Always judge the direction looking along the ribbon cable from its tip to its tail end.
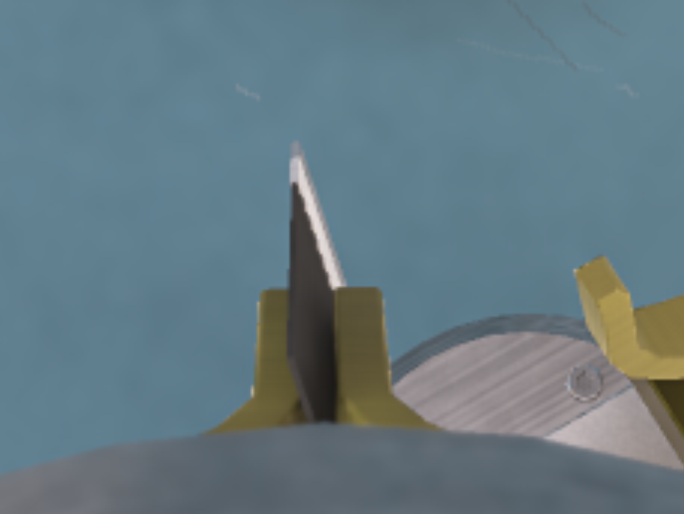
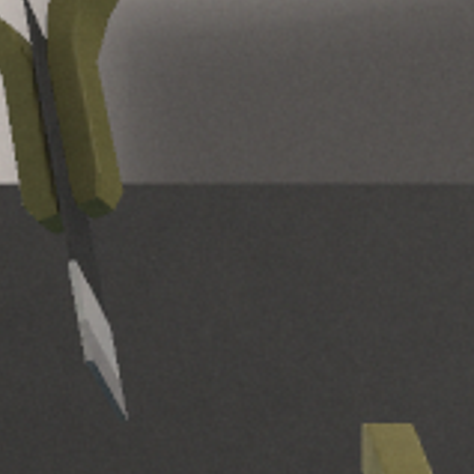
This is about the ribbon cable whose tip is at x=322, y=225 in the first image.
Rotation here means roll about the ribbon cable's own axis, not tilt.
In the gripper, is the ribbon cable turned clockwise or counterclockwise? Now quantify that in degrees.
Clockwise, 16°

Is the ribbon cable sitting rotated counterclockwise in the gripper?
No

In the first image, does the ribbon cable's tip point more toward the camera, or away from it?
Away
